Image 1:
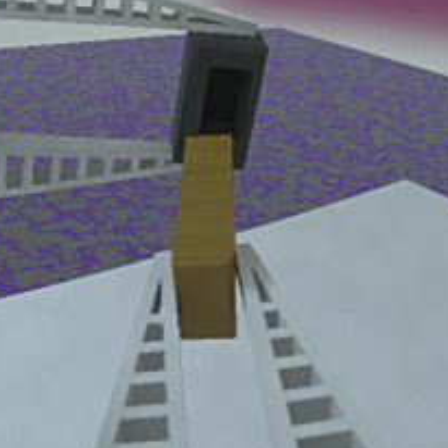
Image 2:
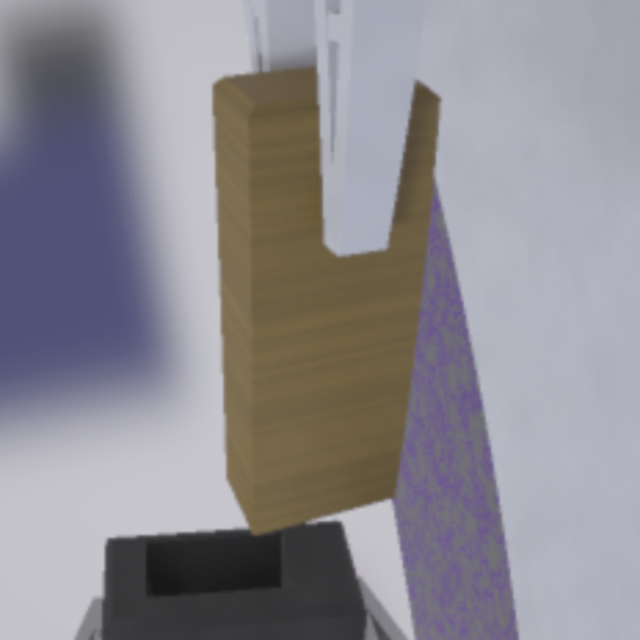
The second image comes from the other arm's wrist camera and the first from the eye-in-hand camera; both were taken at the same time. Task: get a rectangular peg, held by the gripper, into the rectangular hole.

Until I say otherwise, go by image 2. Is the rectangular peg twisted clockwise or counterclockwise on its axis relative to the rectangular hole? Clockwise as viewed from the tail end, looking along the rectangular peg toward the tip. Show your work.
Across its tip, its midline runs from (246, 509) to (370, 478)
Matched to the rectangular hole, that would run from (243, 498) to (374, 488)
So it's rolled about 13° counterclockwise
So: counterclockwise
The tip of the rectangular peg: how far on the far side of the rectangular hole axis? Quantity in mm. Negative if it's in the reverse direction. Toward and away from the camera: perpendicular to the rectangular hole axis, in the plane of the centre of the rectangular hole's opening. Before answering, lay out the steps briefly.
Image 2: tip at (309, 493), rectangular hole at (216, 564)
Image 1: tip at (211, 169), rectangular hole at (225, 103)
Let g be the gap along the axis, d the offset away from image 2's camera, and s the offset to the right in image 2
s ≈ 15.6 mm
In image 2 it looks 10.1 mm out along the axis: 0.73 g + 0.68 d - 0.05 s = 10.1
In image 1 it looks -9.8 mm across the axis (right is positive): 0.86 d - 0.51 s = -9.8
Solving: g = 16.9 mm, d = -2.1 mm
So: -2.1
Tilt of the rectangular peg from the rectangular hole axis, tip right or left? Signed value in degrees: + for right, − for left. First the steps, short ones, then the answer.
Tip at (309, 493)
30 mm back along its center line: (317, 336)
If it were straight, that would be at (312, 324)
The difference has a component of 3.2 px right
At about 7.22 px/mm, that's 3.2 / 7.22 = 0.4 mm
Its tail end leans asin(0.4 / 30) = 1° that way, so its tip points left
So: -1
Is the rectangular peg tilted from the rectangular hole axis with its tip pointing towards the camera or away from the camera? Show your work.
If it were straight, the rectangular peg would be seen about 52° from end-on
It's seen about 45° from end-on
Its tail end leans 52 - 45 = 7° towards the camera, so its tip points away from the camera
So: away
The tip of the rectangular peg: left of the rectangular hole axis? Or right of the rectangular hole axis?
right
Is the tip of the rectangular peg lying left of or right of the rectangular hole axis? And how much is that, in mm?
15.6 mm right
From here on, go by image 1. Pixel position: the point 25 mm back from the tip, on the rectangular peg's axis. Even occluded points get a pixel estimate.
(209, 210)
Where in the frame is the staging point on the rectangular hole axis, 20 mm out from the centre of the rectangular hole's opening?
(233, 129)
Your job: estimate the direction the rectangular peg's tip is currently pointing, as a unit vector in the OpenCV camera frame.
[0.06, -0.35, 0.93]
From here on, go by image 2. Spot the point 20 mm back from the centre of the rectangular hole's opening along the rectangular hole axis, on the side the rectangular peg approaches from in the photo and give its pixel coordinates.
(210, 471)
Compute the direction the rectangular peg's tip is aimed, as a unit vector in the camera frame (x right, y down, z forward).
[0.04, 0.78, 0.62]
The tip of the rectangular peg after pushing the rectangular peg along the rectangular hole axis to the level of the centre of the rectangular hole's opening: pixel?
(307, 570)
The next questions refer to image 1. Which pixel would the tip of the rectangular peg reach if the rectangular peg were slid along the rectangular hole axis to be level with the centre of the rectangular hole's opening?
(206, 145)
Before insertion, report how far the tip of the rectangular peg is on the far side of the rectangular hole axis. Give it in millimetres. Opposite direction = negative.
12.8
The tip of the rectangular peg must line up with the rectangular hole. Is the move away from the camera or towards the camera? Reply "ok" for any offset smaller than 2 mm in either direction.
towards
